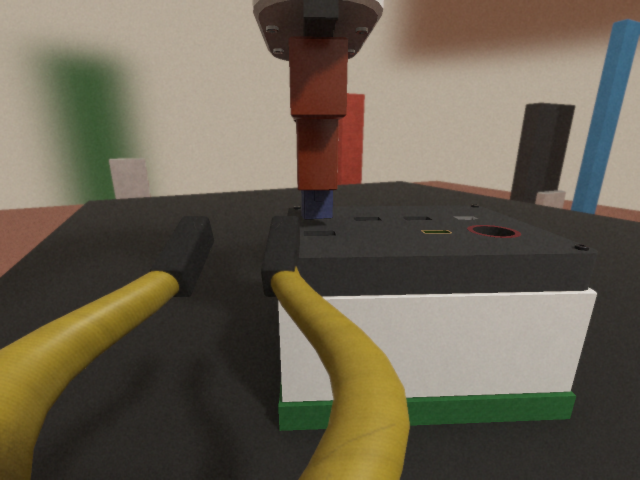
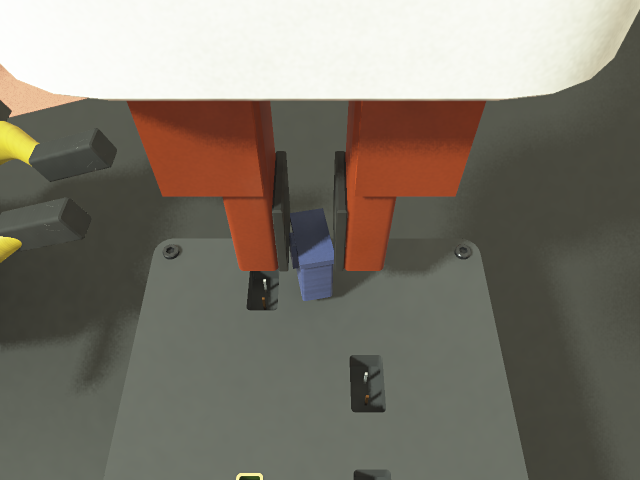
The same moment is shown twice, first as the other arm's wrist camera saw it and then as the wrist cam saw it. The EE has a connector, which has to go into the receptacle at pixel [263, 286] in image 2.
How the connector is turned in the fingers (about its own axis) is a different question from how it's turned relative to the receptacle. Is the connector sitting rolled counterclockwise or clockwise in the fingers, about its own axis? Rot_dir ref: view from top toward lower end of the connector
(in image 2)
Counterclockwise

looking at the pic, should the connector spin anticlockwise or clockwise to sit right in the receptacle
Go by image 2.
clockwise

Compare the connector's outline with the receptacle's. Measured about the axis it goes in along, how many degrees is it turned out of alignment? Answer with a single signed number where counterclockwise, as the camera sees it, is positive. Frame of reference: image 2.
+11.1 degrees
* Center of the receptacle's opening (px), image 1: (319, 233)
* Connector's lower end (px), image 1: (316, 217)
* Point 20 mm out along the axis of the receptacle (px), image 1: (319, 192)
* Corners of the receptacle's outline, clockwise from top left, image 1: (303, 231), (334, 230), (336, 235), (303, 236)
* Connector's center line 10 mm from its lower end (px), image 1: (316, 198)
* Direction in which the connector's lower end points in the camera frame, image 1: [0.00, 0.96, 0.29]
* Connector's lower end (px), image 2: (312, 276)
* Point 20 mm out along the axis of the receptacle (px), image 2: (256, 248)
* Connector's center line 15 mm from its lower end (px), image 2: (312, 247)
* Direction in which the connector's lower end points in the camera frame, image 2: [0.00, 0.58, 0.82]
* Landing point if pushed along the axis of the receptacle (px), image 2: (313, 285)
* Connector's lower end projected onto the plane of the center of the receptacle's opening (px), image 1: (316, 225)
